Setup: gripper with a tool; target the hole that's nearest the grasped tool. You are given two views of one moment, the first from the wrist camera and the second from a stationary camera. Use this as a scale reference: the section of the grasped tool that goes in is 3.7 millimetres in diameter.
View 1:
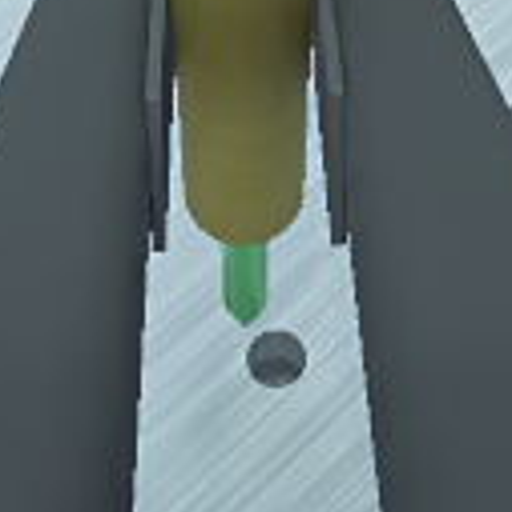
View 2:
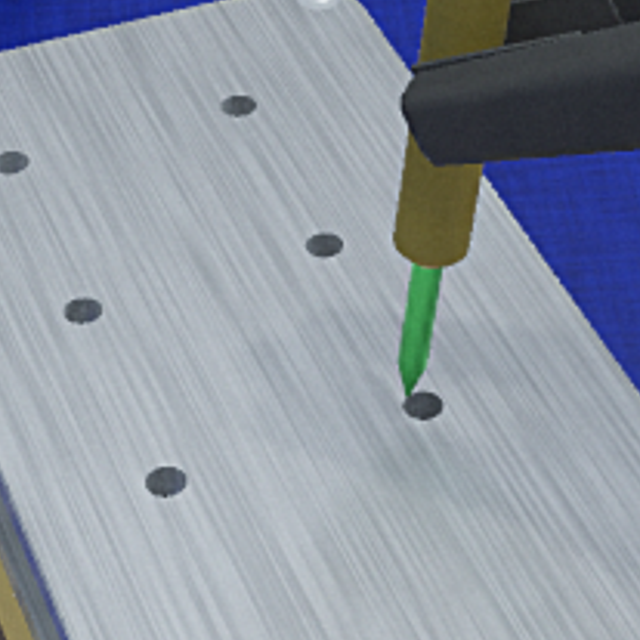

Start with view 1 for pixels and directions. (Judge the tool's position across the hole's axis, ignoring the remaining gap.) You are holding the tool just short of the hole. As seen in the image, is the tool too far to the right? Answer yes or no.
No
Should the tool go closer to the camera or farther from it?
Closer
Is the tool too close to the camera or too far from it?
Too far
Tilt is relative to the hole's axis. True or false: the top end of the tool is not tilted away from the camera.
True
